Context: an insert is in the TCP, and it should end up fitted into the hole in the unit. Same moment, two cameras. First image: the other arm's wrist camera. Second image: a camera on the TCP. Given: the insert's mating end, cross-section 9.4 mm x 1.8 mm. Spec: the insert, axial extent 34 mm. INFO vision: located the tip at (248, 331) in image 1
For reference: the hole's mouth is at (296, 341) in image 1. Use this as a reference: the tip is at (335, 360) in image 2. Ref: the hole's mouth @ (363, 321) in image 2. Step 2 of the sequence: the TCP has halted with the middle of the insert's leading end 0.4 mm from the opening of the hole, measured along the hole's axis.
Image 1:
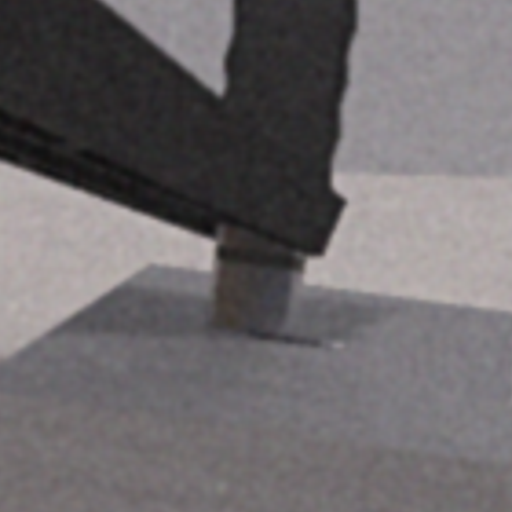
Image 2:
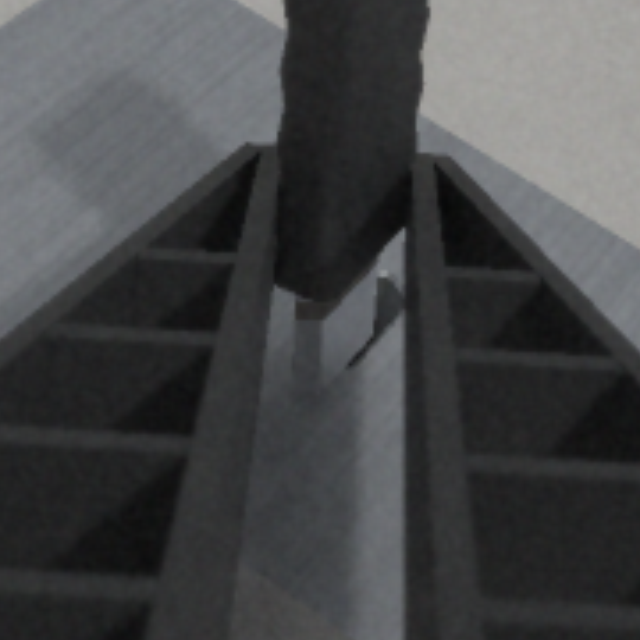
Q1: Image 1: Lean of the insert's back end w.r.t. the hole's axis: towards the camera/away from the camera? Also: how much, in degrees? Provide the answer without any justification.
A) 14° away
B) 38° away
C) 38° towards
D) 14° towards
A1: A

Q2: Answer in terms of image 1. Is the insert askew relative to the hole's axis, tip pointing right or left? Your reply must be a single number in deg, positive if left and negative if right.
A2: 3

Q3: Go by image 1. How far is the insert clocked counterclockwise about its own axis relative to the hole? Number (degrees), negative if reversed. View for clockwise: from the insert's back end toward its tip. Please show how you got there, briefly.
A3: Across its tip, its midline runs from (206, 324) to (290, 337)
Matched to the hole, that would run from (206, 324) to (290, 337)
So it's rolled about 0°
=> 0

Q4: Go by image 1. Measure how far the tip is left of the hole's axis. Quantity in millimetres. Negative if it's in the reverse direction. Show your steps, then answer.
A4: Tip at (248, 331), hole at (296, 341)
Gap along the axis ≈ 0.4 mm
Pushed straight in, it lands at (247, 335)
Its miss has a component of 48.8 px left
Scale that way ≈ 9.88 px/mm
Offset = 48.8 / 9.88 = 4.9 mm
=> 4.9
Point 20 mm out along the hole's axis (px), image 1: (318, 137)
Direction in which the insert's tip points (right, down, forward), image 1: [-0.15, 0.98, 0.11]
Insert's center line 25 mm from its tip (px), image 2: (355, 54)
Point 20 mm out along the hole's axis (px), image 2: (442, 119)
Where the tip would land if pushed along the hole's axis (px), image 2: (334, 364)

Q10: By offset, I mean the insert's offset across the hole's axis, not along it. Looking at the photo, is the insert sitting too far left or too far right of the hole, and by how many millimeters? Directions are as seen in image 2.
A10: Too far left, 0.8 mm

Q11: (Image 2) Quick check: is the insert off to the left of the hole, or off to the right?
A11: It's off to the left.
